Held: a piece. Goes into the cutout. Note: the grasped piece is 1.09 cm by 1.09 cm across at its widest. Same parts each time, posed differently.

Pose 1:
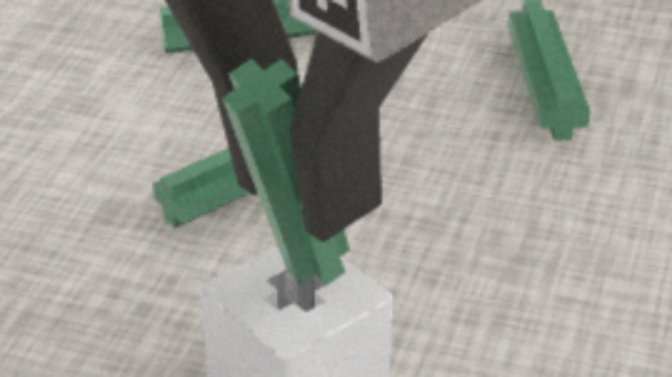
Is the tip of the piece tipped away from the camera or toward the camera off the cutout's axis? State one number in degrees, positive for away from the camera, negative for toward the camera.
15

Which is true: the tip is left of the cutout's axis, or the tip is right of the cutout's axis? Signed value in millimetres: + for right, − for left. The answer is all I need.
4.0

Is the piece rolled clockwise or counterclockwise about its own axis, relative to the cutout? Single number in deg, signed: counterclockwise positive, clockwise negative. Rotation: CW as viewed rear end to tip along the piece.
-7

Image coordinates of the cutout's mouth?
(295, 290)

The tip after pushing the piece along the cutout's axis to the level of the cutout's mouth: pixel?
(318, 279)

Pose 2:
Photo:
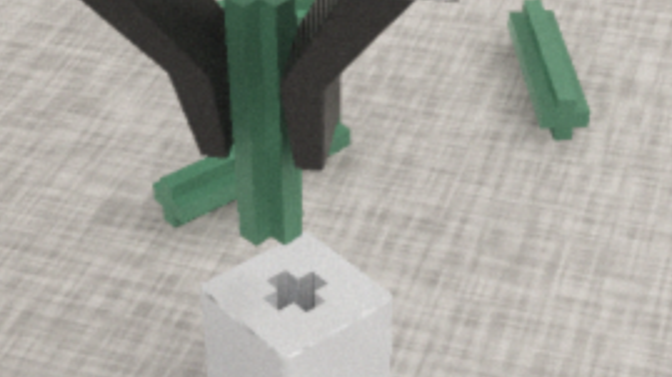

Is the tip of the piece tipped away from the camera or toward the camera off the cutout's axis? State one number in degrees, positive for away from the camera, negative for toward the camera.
1

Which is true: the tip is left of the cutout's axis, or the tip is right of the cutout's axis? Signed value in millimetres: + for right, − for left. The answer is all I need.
-3.8

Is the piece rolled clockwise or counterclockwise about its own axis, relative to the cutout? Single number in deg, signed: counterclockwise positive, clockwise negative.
5

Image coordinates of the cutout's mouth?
(295, 290)

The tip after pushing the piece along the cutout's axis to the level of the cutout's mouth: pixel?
(273, 285)

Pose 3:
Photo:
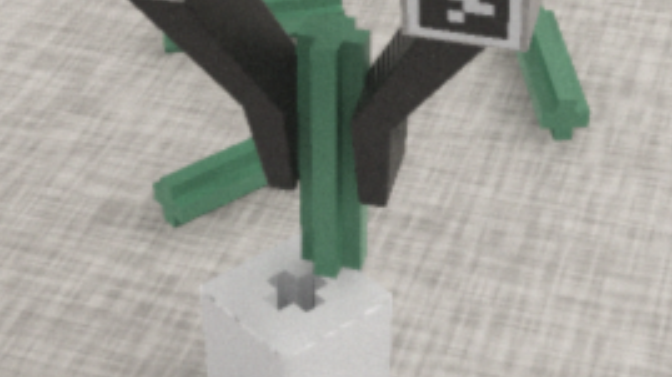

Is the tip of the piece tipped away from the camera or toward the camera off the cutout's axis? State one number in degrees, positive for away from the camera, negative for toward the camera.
0

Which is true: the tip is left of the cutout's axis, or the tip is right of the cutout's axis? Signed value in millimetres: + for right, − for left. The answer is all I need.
6.8

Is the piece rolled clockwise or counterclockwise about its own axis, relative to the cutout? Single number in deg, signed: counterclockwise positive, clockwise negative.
33

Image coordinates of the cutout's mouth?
(295, 290)

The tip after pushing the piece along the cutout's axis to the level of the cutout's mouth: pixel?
(334, 269)

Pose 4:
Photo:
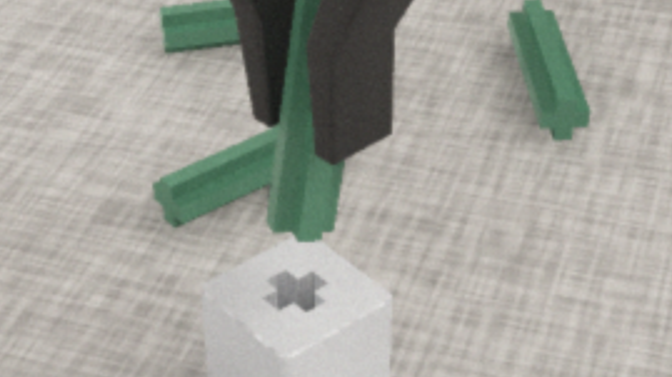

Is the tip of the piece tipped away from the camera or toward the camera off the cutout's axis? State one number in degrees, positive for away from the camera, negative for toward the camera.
-12

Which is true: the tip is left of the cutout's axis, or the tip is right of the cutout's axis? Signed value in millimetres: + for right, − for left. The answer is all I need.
1.0

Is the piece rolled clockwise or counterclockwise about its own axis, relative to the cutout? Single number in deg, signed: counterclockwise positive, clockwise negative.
-23

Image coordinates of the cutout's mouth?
(295, 290)

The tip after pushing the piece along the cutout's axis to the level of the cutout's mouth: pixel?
(301, 282)

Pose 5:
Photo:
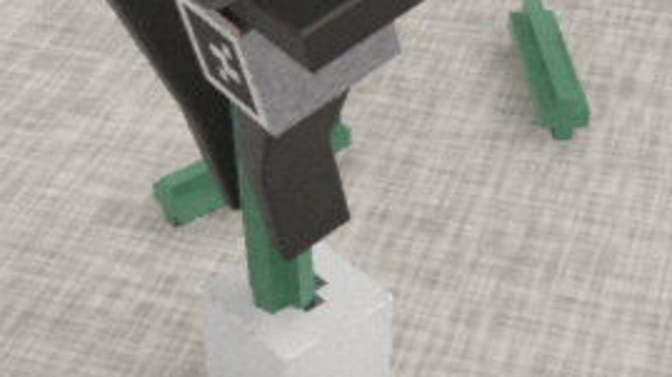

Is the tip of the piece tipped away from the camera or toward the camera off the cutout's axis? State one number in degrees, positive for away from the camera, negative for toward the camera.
3

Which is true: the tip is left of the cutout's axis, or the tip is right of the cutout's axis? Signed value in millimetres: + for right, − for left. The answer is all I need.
-2.4

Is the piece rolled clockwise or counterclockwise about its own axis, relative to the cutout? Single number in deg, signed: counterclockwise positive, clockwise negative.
16

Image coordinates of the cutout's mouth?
(295, 290)

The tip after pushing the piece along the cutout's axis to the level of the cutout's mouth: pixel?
(282, 297)

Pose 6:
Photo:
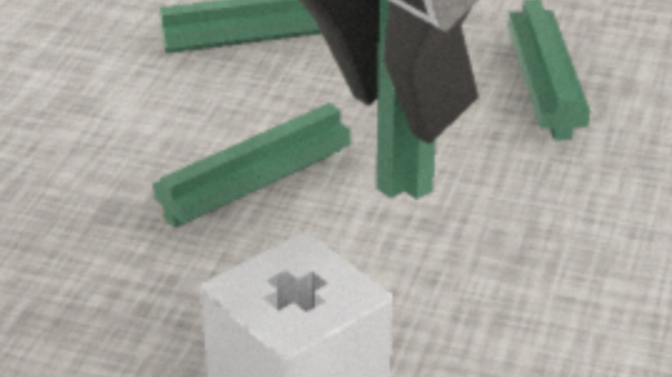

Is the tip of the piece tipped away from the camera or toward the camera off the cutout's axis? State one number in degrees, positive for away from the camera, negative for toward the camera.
0

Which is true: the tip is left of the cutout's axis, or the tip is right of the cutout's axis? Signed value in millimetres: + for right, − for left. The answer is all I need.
19.5

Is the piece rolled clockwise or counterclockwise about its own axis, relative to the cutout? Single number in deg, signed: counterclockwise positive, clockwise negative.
0

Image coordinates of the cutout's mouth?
(295, 290)

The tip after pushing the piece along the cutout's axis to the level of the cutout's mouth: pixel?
(404, 195)

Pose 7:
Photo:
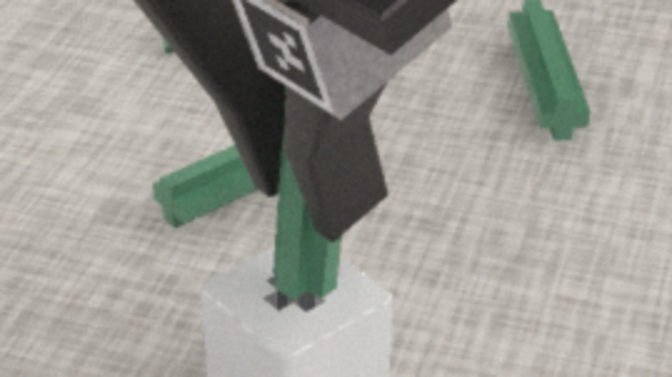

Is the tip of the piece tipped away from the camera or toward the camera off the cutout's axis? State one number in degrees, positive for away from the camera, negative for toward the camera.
-4

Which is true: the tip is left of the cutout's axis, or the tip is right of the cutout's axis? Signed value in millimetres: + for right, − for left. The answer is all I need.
1.6

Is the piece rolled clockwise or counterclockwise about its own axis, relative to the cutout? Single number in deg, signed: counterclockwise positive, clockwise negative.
14

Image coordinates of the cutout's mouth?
(295, 290)

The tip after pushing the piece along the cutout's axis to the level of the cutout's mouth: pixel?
(304, 286)

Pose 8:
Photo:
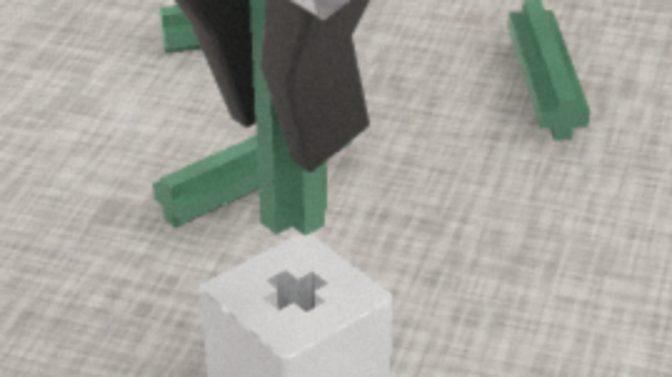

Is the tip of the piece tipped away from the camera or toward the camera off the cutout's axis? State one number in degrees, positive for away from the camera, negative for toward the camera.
0

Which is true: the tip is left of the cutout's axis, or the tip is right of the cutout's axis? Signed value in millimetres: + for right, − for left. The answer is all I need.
0.0

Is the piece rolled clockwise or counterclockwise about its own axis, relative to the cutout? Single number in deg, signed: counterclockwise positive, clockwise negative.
0

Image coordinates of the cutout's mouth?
(295, 290)

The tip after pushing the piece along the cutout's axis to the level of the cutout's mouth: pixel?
(295, 290)
